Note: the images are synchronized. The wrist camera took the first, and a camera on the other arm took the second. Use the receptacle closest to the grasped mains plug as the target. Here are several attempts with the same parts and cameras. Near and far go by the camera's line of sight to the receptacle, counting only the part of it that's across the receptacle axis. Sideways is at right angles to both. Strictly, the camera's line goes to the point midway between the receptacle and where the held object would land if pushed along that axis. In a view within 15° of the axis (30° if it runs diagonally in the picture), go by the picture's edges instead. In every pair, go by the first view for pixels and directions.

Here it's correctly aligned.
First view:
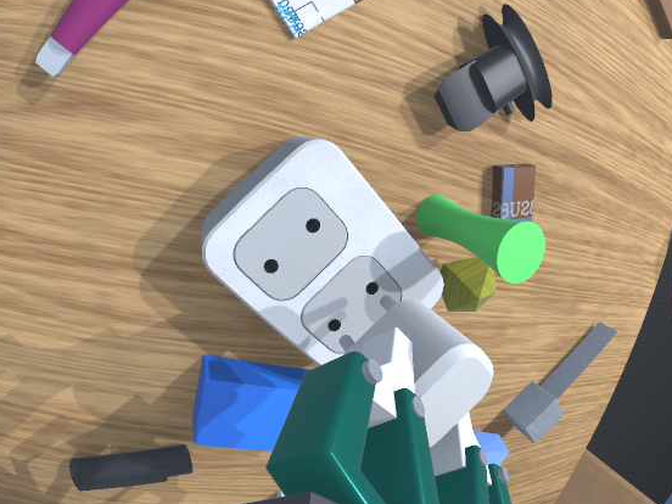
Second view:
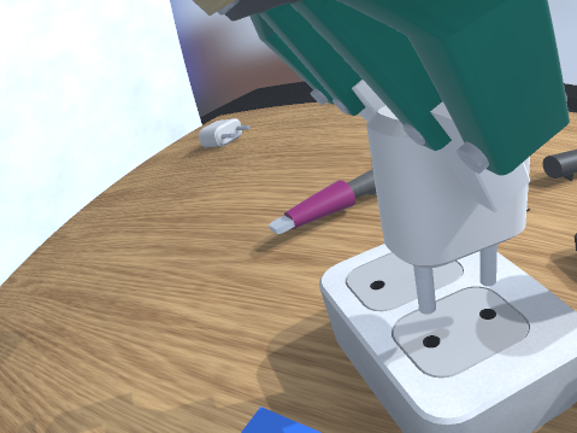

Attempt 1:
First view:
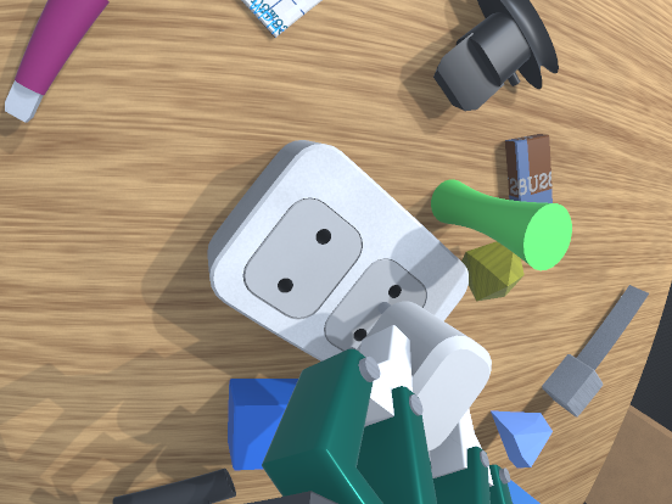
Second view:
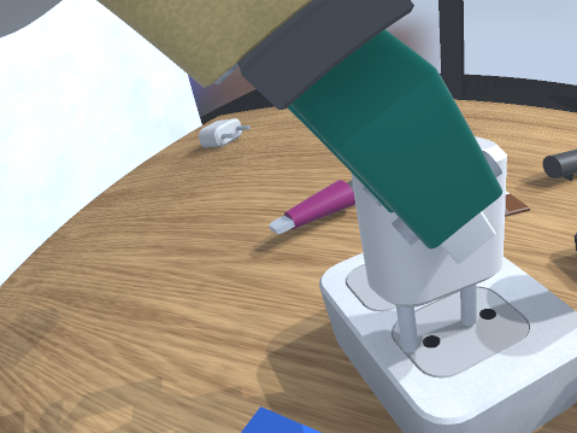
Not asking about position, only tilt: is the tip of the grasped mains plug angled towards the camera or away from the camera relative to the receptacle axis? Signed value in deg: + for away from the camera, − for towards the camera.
5
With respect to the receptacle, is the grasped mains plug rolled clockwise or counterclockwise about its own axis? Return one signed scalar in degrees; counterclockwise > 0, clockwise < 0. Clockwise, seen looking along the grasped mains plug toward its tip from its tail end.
1
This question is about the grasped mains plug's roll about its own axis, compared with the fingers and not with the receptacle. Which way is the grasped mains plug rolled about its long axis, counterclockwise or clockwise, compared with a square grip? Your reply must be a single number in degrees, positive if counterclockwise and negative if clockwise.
9
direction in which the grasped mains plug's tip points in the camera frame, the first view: [-0.39, -0.16, 0.91]
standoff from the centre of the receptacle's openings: 0.10 cm

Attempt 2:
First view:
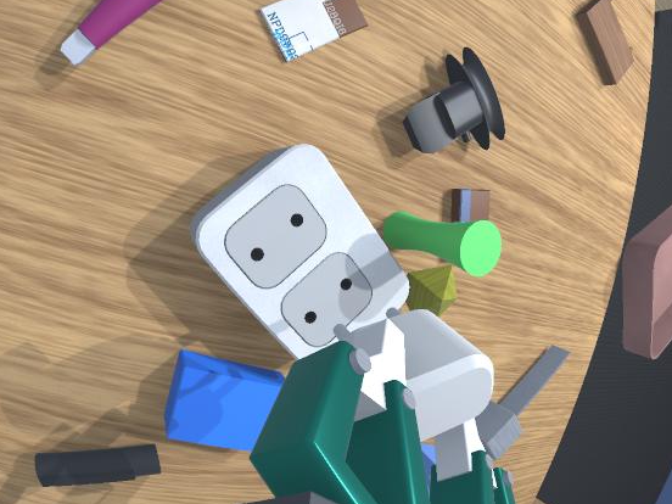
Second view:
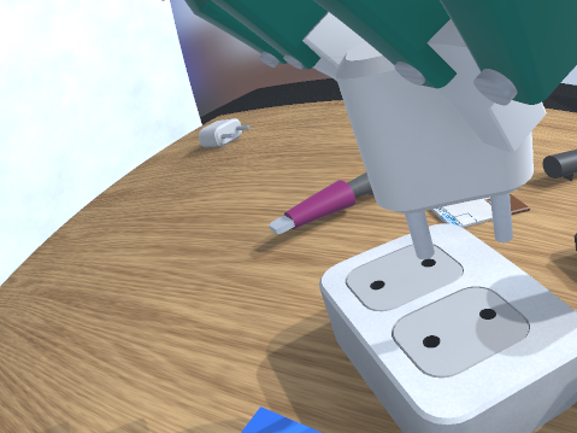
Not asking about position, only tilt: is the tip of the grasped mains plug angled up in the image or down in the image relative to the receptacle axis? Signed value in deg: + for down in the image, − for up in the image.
-7
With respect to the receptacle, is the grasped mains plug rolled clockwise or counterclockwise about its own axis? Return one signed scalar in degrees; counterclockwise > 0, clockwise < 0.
-25
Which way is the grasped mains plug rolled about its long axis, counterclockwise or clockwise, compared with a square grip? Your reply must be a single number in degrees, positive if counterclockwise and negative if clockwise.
-32
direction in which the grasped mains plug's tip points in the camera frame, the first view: [-0.40, -0.26, 0.88]
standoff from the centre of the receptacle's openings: 2.68 cm

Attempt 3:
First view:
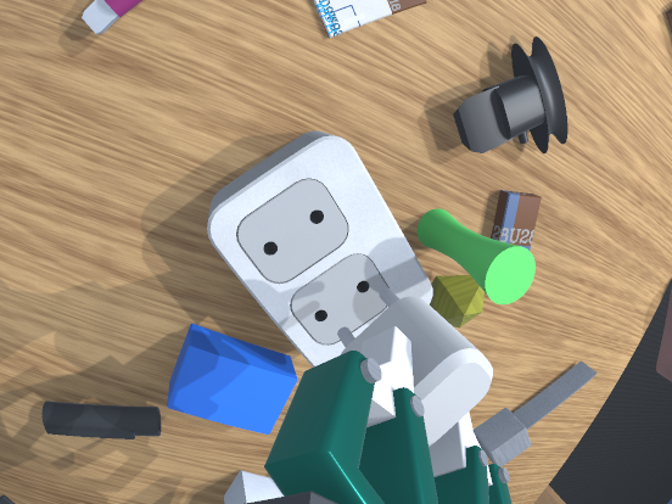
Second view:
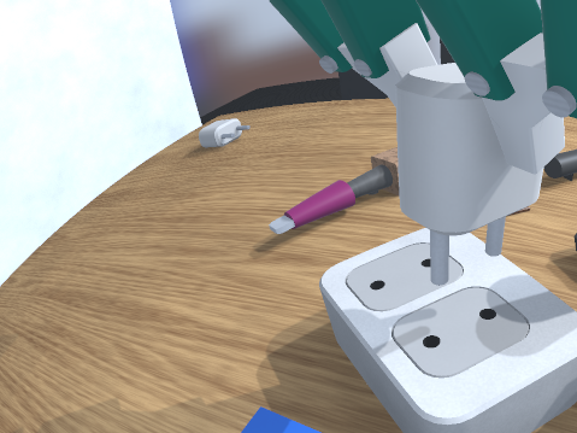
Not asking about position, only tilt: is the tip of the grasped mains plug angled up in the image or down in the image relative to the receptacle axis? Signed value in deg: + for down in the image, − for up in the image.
-2
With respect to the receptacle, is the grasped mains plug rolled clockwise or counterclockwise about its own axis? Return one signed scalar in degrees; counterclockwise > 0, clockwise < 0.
9
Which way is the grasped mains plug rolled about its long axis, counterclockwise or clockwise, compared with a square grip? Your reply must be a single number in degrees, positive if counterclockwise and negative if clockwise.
0
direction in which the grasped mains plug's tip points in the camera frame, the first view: [-0.41, -0.33, 0.85]
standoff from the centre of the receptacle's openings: 1.79 cm
